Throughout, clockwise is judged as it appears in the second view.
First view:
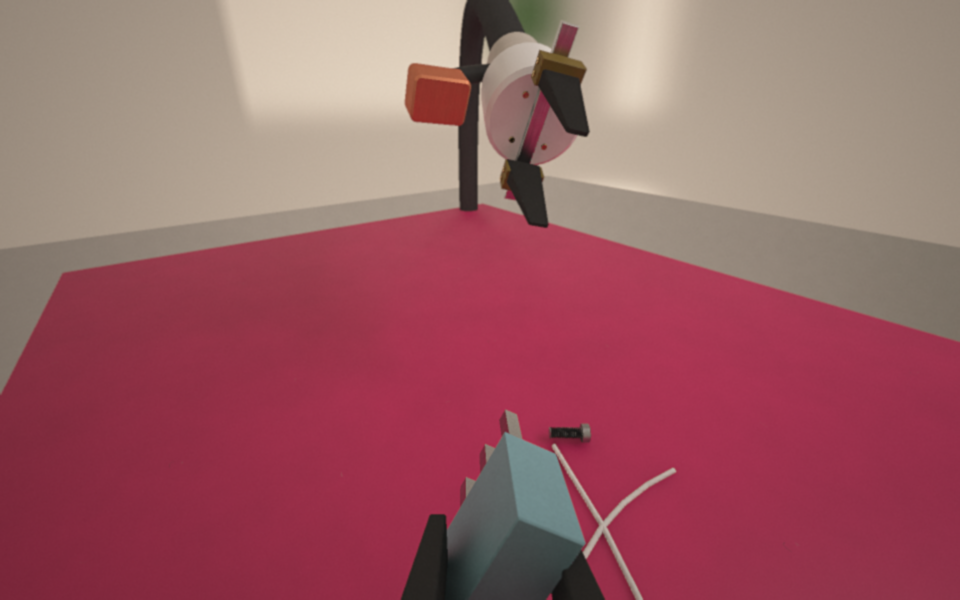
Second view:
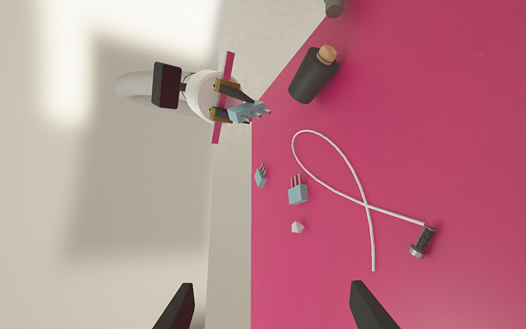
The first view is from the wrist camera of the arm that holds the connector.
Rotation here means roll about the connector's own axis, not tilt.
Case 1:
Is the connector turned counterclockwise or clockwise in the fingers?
Counterclockwise

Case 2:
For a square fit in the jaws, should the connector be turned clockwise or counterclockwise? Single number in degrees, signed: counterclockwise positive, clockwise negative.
-28
